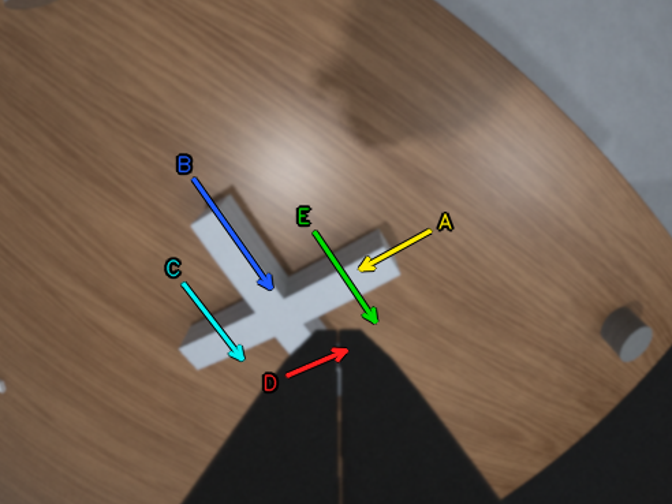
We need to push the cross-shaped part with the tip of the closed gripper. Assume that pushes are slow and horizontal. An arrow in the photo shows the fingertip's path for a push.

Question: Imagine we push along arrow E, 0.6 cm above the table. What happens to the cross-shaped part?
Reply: It slides, and turns clockwise by about 45° (seen from above).

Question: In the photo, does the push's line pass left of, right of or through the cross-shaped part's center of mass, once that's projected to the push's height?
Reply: Right of it

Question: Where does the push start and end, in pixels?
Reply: From [315, 232] to [375, 321]
